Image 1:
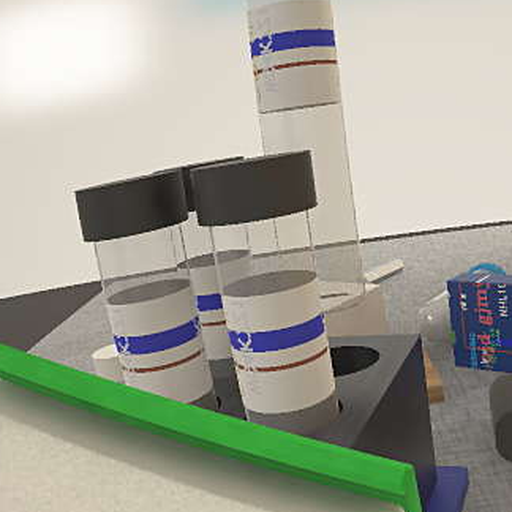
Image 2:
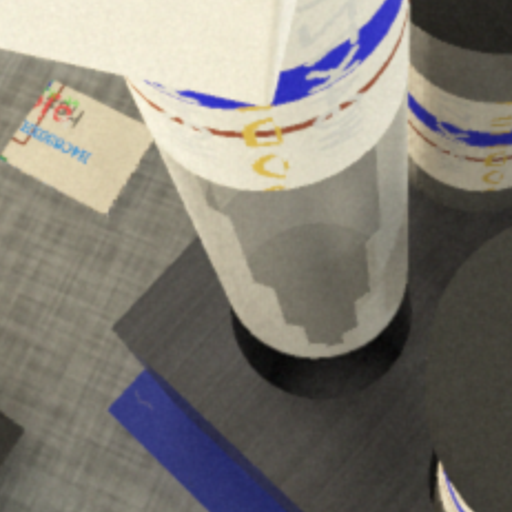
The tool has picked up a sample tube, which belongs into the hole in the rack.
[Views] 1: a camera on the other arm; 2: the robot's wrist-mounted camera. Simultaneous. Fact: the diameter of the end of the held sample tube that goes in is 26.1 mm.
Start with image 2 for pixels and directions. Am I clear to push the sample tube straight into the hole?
Yes. It's lined up and straight, so guide it straight in.
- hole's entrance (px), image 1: (337, 360)
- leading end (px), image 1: (327, 303)
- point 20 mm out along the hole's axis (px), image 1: (328, 303)
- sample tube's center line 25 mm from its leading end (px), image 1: (315, 227)
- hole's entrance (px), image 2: (320, 308)
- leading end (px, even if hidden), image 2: (314, 268)
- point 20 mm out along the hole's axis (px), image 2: (310, 269)
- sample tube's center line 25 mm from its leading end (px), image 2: (300, 206)
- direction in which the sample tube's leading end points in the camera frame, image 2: [0.17, 0.45, 0.87]
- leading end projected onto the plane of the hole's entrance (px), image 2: (323, 307)
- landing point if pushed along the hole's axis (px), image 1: (336, 361)

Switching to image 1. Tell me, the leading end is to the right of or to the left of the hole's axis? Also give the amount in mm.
0.5 mm left
